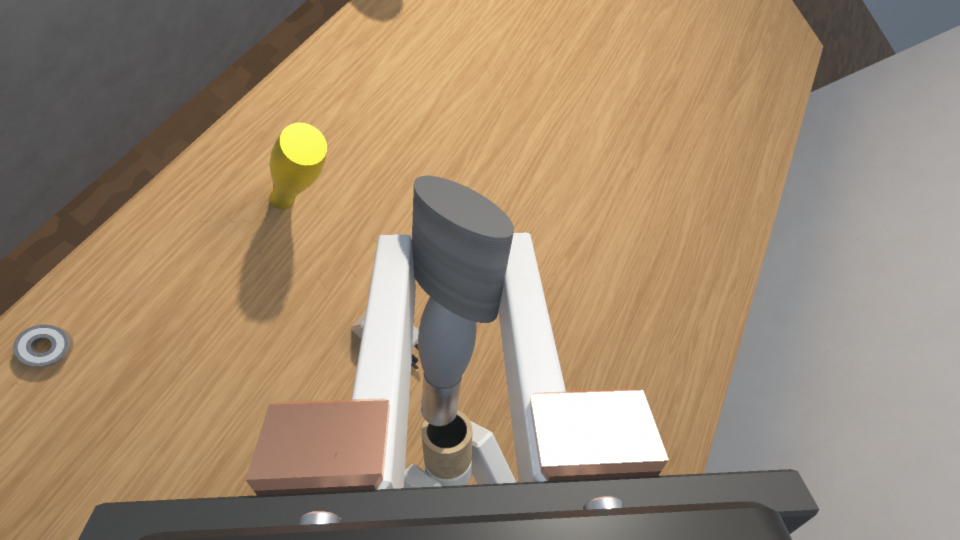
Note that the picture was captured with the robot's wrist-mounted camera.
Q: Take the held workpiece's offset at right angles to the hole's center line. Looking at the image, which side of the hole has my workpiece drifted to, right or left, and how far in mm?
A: Left, 2 mm

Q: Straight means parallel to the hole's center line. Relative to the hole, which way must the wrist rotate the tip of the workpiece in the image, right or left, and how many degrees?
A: Right, 6 degrees
